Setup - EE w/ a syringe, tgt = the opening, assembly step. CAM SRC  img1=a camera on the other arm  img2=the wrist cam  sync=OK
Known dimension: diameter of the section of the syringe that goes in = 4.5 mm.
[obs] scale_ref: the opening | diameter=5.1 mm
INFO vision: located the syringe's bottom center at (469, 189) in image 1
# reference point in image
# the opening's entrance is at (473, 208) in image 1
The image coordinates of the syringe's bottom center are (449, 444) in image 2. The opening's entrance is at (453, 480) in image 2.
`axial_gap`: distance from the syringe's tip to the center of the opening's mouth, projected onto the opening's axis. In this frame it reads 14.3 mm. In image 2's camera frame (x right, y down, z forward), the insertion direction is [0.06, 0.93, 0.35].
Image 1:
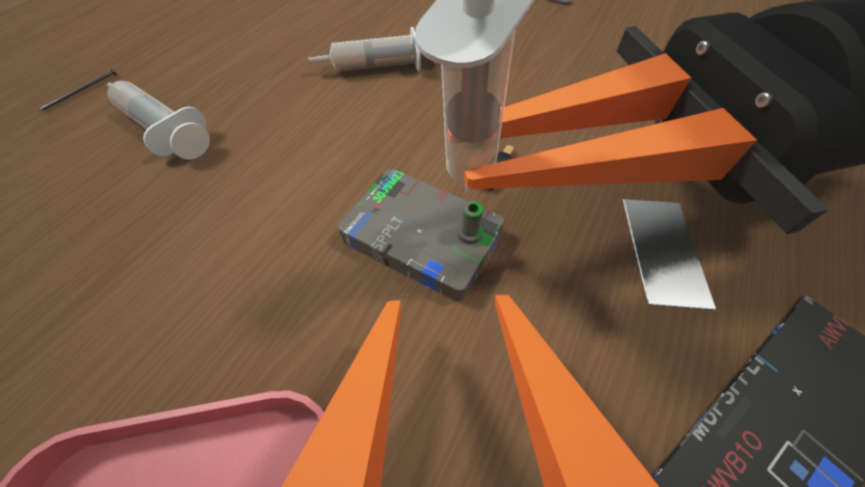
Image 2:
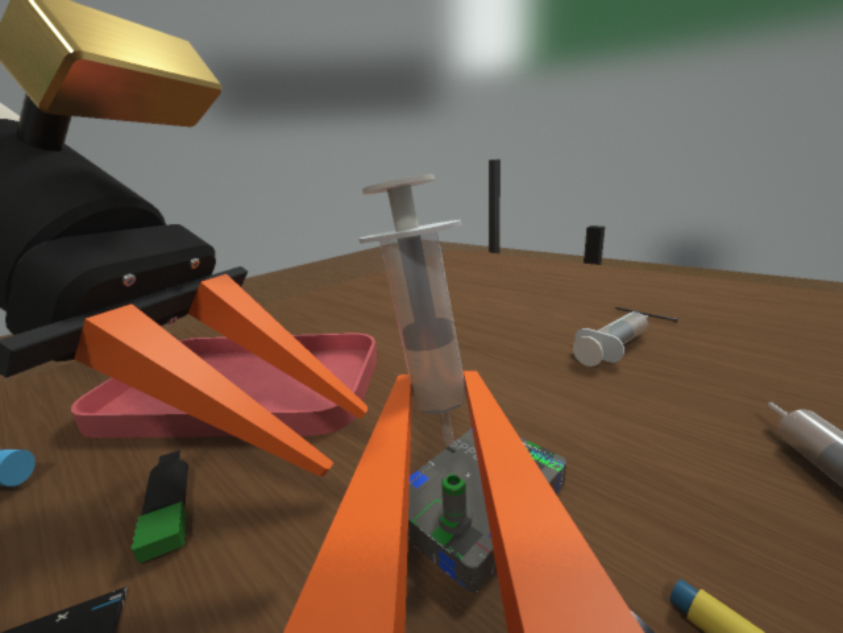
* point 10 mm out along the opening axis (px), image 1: (475, 193)
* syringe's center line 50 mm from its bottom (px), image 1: (473, 103)
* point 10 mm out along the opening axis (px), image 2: (452, 459)
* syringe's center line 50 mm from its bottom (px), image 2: (425, 319)
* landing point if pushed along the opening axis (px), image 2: (451, 474)
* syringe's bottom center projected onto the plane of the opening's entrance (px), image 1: (467, 210)

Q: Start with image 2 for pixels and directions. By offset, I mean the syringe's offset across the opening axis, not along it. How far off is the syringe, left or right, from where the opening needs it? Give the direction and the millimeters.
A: 0.8 mm left

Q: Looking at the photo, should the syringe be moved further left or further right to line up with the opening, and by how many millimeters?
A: Further right, 0.8 mm

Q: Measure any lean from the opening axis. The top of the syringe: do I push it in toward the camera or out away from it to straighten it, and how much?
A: In toward the camera, 5 degrees

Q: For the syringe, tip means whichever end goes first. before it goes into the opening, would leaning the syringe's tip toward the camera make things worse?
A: yes

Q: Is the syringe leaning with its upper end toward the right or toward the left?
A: Its upper end is leaning toward the left.

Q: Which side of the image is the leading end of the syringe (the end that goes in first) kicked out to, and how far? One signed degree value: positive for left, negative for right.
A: -8°

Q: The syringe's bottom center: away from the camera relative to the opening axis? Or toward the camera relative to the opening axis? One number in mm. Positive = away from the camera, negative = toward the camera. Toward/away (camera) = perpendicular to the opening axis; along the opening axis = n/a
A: 3.2

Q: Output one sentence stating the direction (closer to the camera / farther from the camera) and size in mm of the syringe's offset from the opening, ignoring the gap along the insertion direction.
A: The syringe is 3.2 mm farther from the camera.
